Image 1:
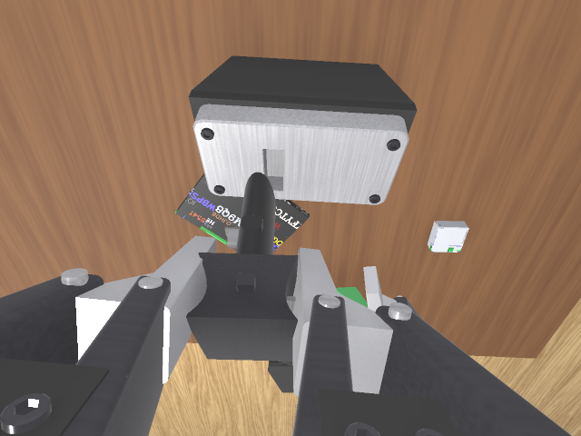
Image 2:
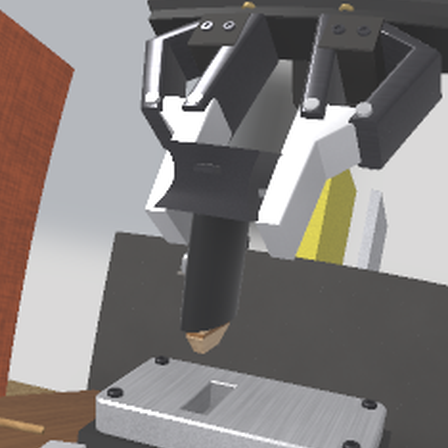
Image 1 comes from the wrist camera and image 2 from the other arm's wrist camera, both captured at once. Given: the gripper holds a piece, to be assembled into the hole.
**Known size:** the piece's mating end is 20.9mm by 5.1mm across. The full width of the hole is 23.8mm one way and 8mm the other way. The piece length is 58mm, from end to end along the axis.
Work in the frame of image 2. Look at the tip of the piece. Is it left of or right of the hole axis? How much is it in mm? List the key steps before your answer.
Tip at [206, 347], hole at [209, 396]
Gap along the axis ≈ 13.5 mm
Pushed straight in, it lands at [203, 389]
Its miss has a component of 5.7 px left
Scale that way ≈ 3.34 px/mm
Offset = 5.7 / 3.34 = 1.7 mm
So: Left, 1.7 mm
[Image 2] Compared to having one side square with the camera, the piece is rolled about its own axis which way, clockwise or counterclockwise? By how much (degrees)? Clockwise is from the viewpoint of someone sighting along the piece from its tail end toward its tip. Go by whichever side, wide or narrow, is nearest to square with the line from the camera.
Clockwise, 20°
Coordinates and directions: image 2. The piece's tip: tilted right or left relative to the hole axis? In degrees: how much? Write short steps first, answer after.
Tip at [206, 347]
50 mm back along its center line: [228, 176]
If it were straight, that would be at [221, 176]
The difference has a component of 7.6 px right
At about 3.64 px/mm, that's 7.6 / 3.64 = 2.1 mm
Its tail end leans asin(2.1 / 50) = 2° that way, so its tip points left
So: Left, 2°
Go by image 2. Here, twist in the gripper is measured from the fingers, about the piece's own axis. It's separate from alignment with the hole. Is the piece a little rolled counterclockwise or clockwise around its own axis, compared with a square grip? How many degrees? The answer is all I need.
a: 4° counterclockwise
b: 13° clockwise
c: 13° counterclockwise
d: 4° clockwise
a
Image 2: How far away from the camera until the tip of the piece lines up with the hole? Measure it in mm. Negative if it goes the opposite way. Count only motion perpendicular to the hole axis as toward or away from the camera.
-4.9
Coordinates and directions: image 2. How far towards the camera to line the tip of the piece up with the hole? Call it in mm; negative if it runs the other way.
+4.9
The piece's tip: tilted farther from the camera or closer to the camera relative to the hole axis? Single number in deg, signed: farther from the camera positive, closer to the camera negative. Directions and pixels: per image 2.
-1
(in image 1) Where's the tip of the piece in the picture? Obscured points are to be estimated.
[262, 188]
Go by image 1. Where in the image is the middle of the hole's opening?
[273, 171]
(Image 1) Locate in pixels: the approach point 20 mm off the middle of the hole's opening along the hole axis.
[269, 209]
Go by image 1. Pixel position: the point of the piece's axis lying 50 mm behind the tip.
[249, 313]
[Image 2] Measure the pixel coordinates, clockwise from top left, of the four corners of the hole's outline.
[180, 408], [211, 380], [235, 386], [206, 414]
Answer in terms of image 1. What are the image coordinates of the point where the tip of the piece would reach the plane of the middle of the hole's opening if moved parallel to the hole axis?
[265, 164]
